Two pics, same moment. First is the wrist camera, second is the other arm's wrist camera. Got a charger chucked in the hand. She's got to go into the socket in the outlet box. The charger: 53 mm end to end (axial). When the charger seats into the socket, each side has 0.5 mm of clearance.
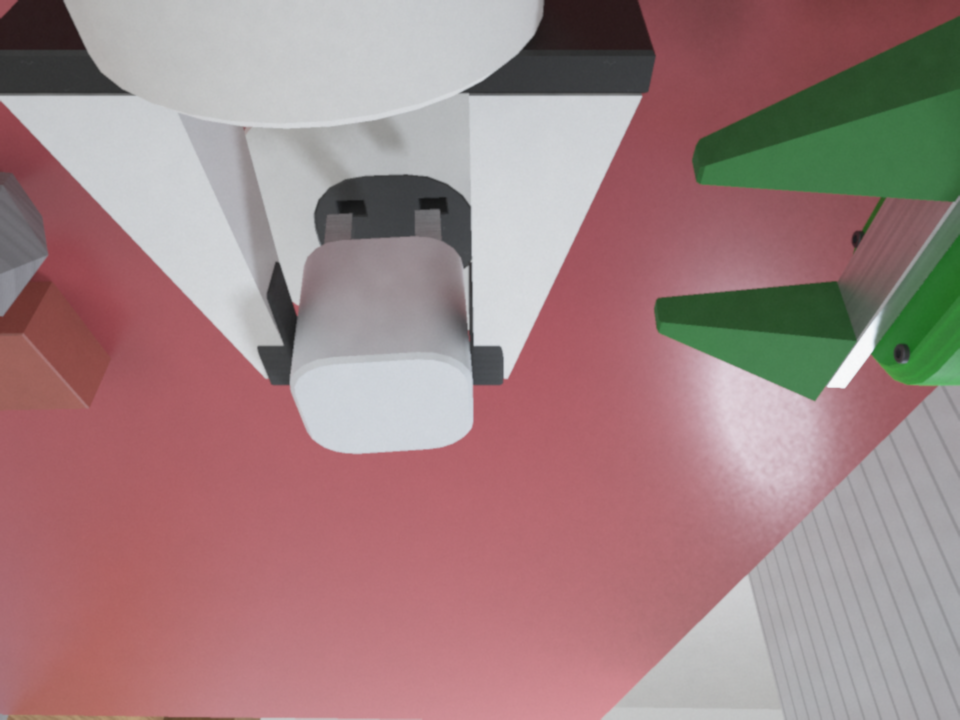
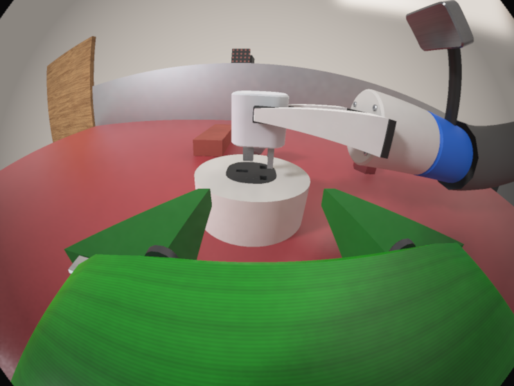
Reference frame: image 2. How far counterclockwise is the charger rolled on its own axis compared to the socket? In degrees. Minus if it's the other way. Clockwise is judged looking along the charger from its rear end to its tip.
-2
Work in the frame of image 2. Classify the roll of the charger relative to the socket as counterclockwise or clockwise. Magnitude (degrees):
Clockwise, 2°
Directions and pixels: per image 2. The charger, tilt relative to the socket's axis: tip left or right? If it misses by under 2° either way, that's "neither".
neither
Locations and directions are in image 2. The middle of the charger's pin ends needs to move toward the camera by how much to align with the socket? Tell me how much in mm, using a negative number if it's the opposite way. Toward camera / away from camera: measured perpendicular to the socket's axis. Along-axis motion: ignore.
1
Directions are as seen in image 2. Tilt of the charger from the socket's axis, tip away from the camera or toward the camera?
Away
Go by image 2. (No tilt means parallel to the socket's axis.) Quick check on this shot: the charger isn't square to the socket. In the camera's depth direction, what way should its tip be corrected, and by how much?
Toward the camera, 4°
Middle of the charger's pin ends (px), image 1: (388, 244)
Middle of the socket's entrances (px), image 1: (397, 234)
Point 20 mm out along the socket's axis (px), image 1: (391, 285)
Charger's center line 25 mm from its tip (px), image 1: (387, 315)
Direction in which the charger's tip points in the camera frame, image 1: [-0.08, -0.80, 0.60]
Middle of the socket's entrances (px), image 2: (251, 171)
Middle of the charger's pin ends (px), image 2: (257, 160)
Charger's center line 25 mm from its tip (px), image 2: (259, 129)
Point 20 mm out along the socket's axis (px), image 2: (252, 147)
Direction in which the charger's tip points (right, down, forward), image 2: [-0.04, 0.84, 0.54]
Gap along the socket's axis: 9 mm
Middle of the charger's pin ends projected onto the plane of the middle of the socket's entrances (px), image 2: (256, 171)
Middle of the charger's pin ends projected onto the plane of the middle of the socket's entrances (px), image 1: (391, 222)
